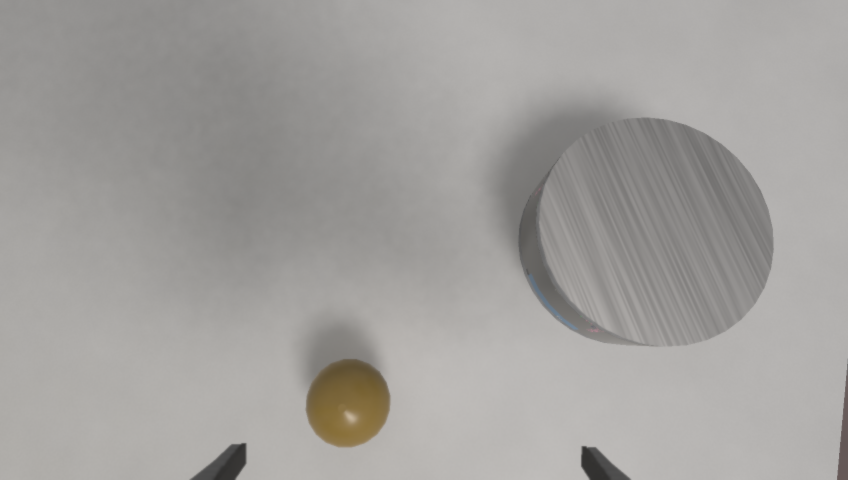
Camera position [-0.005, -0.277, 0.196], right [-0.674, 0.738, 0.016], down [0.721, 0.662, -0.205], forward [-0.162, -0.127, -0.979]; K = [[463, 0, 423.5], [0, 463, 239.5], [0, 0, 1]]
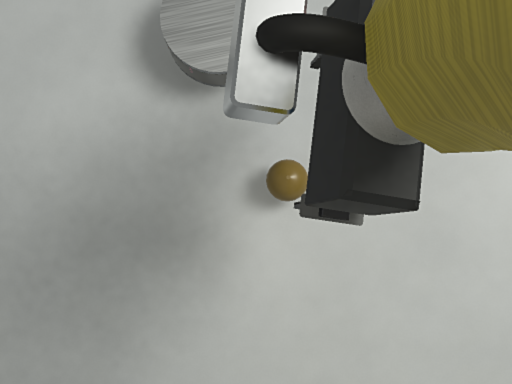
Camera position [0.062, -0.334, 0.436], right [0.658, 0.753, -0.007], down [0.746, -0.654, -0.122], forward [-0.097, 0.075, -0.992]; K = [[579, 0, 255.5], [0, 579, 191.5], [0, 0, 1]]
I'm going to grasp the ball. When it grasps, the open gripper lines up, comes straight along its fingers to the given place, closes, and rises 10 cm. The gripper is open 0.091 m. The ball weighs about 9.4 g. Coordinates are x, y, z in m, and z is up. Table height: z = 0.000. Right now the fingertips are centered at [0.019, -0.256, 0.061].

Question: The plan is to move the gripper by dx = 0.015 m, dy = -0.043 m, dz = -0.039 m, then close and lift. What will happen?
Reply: A finger catches its edge, and pushes it aside.

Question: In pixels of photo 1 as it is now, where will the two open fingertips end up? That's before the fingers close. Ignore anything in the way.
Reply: [173, 372] and [426, 375]
